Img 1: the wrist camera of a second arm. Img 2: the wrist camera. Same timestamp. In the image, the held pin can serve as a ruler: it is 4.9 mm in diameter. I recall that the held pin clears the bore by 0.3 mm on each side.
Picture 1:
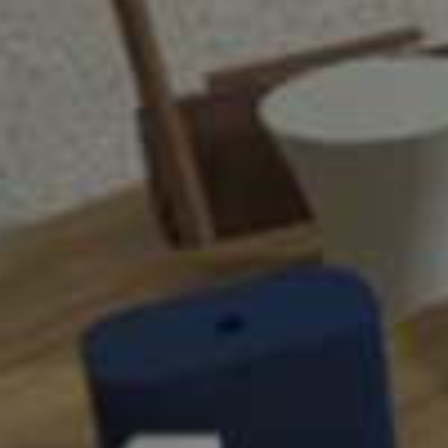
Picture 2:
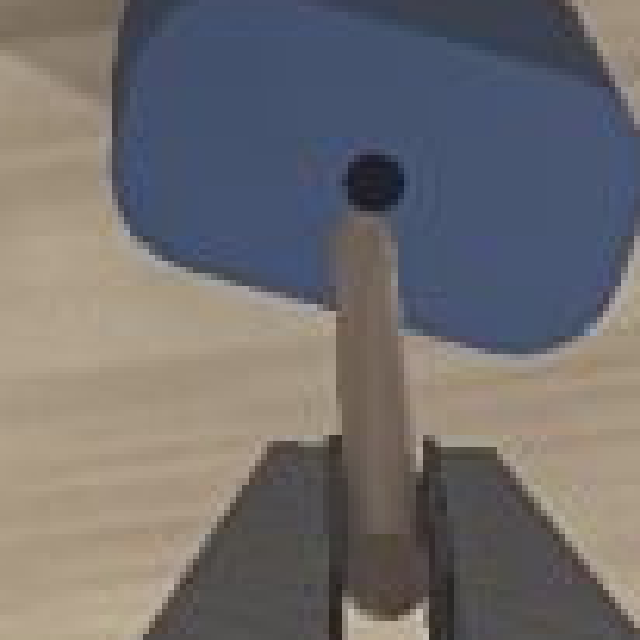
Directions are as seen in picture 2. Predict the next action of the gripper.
Tilt the held pin's rear end 2° to the right and 8° further from the camera, pivoting on its tip. Shift the held pin 0.002 m to the right and 0.001 m further from the camera. Then guide it straight in.
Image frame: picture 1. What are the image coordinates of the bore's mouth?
(228, 324)
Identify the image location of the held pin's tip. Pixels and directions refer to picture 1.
(199, 244)
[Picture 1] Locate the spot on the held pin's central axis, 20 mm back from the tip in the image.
(163, 122)
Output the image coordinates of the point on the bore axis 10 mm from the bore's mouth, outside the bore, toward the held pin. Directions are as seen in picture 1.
(219, 267)
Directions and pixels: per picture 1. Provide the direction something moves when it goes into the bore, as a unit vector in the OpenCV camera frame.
[0.11, 0.92, 0.38]
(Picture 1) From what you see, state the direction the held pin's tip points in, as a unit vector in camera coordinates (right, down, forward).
[0.24, 0.92, 0.30]
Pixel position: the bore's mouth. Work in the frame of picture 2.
(374, 183)
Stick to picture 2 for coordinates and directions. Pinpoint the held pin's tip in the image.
(362, 241)
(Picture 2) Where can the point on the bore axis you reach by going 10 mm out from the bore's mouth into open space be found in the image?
(385, 230)
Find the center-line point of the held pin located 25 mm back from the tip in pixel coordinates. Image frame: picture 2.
(369, 339)
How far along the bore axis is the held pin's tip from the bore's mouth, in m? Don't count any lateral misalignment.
0.015 m
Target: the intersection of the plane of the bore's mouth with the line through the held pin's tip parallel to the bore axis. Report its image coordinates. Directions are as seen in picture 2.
(348, 173)
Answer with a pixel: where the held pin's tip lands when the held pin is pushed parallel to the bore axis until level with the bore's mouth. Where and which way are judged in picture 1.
(212, 327)
